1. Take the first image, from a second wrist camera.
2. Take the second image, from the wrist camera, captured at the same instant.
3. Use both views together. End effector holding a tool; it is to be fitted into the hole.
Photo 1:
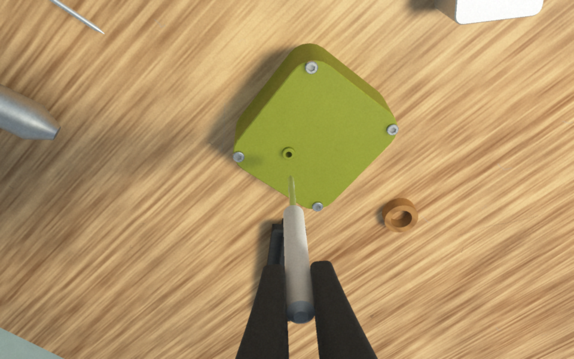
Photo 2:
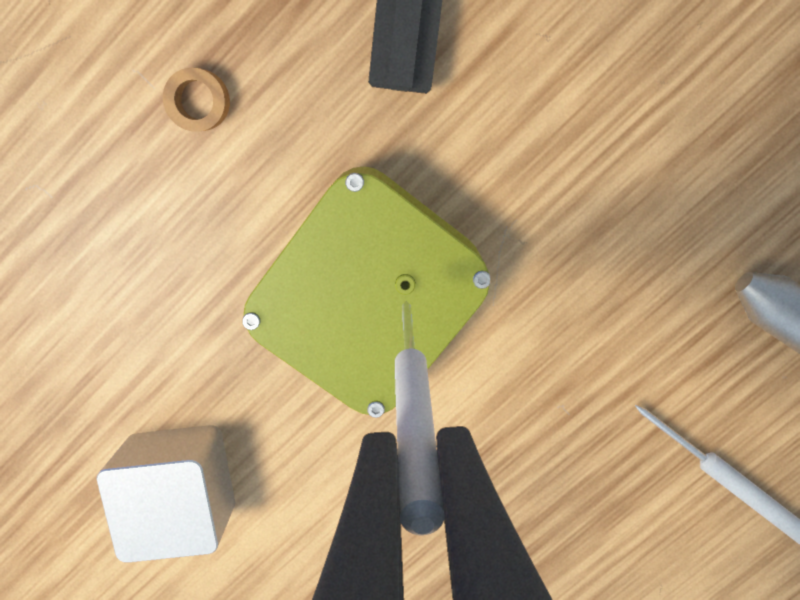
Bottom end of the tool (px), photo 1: [290, 175]
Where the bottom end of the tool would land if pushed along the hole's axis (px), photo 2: [405, 285]
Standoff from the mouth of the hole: 19.8 mm
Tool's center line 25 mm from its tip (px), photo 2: [408, 338]
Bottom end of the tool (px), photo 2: [406, 301]
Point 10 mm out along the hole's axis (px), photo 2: [405, 292]
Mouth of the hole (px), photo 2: [405, 285]
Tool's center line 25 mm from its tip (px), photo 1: [292, 199]
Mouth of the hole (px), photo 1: [288, 154]
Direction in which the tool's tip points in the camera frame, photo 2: [-0.02, -0.40, 0.92]

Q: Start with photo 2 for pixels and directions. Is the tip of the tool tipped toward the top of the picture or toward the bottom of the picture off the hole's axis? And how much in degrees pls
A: 9 degrees up

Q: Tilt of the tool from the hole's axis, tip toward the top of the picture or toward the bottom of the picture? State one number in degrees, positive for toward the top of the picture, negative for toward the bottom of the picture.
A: 9
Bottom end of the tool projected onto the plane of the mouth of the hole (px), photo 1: [288, 154]

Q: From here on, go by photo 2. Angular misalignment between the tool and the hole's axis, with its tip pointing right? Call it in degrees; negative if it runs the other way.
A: -1
